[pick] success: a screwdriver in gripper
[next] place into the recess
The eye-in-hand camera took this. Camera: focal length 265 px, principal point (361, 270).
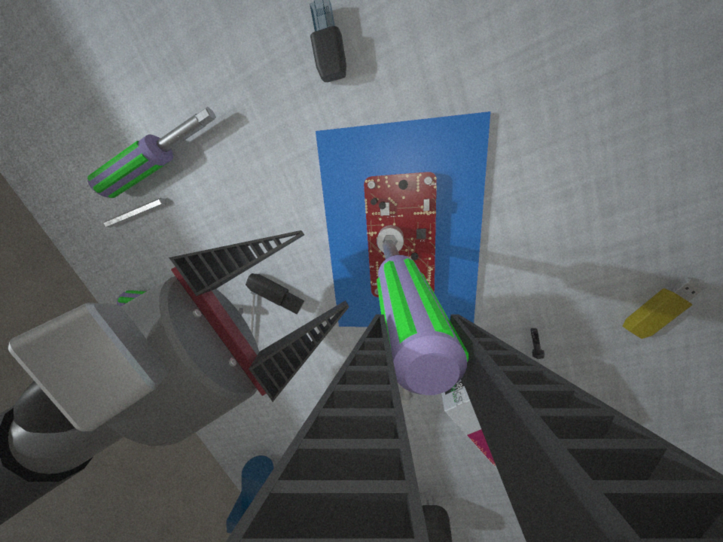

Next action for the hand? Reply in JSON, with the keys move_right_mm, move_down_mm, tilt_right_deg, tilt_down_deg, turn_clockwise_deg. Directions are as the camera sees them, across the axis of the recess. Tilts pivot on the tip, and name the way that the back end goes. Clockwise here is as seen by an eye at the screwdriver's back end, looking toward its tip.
{"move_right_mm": 0.9, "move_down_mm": -2.0, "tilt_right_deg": -9, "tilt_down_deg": -1, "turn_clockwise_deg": -4}

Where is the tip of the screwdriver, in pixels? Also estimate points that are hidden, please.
(388, 245)

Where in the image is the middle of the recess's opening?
(390, 241)

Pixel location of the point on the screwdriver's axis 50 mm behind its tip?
(397, 272)

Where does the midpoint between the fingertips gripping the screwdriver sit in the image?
(416, 328)

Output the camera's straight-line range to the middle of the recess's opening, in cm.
18.5 cm

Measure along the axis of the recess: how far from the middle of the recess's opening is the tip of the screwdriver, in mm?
Can't tell exactly from nearly end-on: probably 0 to 6 mm. A look from the side would settle it.

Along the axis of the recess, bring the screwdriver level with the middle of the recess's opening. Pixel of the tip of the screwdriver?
(388, 244)

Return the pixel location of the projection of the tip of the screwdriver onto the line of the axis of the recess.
(389, 242)
